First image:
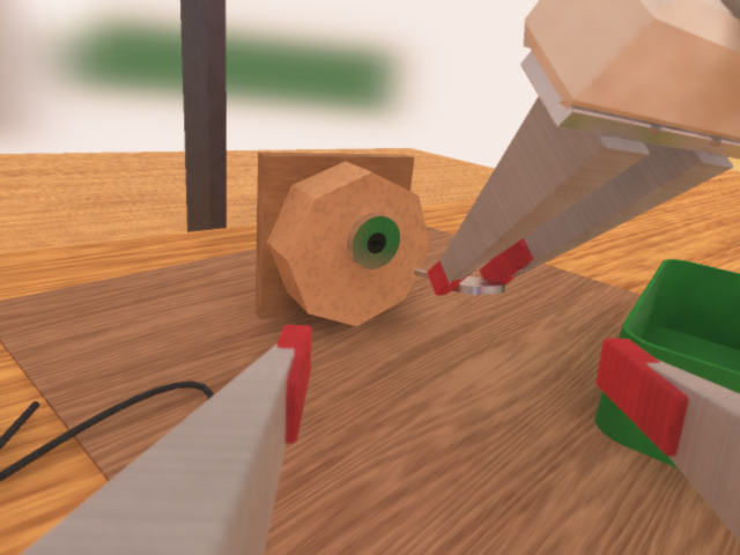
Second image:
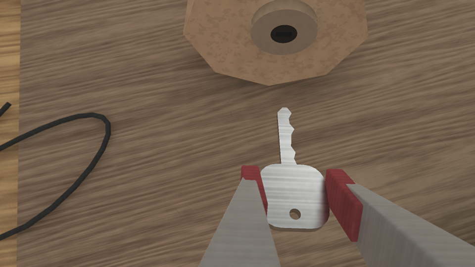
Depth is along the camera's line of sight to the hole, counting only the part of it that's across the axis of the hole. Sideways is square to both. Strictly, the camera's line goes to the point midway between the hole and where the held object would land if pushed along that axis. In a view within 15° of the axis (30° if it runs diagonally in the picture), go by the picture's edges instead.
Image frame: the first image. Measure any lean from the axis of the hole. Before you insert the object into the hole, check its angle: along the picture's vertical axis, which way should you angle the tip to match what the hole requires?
Up

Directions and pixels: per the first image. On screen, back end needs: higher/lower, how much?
Lower, 11.2°

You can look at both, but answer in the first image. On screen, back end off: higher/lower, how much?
Higher, 11.2°

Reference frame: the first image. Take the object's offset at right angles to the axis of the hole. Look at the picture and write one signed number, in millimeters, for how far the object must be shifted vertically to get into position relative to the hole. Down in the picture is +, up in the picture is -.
-2 mm

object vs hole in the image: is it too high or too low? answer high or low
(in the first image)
low

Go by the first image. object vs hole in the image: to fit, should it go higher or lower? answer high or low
high

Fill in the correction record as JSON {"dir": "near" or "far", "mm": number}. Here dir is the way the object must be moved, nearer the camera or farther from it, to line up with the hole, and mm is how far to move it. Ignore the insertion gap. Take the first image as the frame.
{"dir": "near", "mm": 1}

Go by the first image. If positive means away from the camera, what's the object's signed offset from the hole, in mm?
+1 mm

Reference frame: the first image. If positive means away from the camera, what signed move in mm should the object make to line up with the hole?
-1 mm
